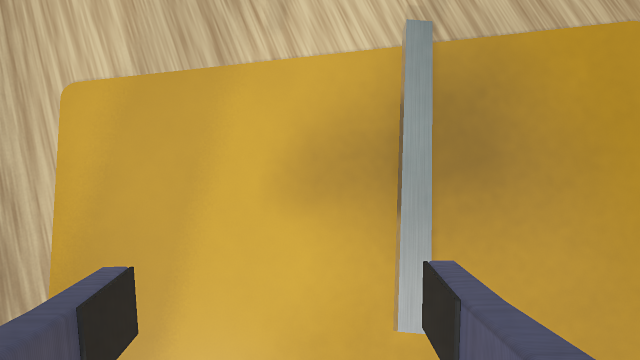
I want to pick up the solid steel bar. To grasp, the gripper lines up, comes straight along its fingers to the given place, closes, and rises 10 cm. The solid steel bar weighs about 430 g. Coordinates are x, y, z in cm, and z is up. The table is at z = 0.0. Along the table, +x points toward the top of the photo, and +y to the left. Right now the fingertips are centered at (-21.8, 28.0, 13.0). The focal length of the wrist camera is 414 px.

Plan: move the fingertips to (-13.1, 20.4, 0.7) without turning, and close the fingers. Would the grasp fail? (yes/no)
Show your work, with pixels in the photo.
Open fingertips: (350, 165) and (482, 163)
Their height above the table: 0.7 cm
Way in: clear.
The fingers overlap it by 1.3 cm from their tips.
Width at the pads: 2.0 cm
Once gripped, the pads press on it head-on.
Weight: about 430 g
Center of mass: (414, 161)
The pads can hold that.
Answer: no
